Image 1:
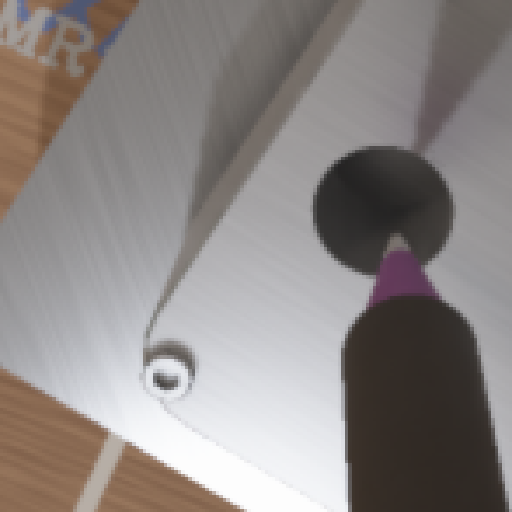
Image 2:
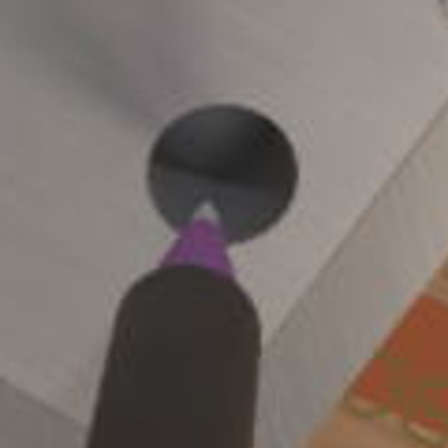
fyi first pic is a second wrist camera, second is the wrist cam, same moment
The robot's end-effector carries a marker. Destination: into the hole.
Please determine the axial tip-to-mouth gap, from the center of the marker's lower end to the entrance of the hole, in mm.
9

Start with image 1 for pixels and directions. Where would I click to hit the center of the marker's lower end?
(396, 240)

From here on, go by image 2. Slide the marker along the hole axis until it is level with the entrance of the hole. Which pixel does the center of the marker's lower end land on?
(203, 176)

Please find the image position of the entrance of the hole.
(222, 175)

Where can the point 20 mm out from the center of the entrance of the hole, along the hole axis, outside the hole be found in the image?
(232, 248)

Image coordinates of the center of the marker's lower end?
(206, 208)

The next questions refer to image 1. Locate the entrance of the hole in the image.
(383, 212)

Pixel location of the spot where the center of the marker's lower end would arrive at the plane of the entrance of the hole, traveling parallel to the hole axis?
(400, 211)

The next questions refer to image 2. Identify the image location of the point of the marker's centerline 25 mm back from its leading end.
(191, 307)

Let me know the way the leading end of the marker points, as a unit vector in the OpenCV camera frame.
[0.12, -0.27, 0.96]

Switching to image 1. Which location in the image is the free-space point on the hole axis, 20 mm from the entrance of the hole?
(371, 280)

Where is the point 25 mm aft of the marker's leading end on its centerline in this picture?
(407, 333)

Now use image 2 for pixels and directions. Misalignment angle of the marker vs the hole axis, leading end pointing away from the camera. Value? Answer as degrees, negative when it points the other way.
1

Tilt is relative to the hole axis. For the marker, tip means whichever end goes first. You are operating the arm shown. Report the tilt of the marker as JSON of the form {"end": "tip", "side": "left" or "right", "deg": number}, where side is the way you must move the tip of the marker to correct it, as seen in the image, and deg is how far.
{"end": "tip", "side": "left", "deg": 6}
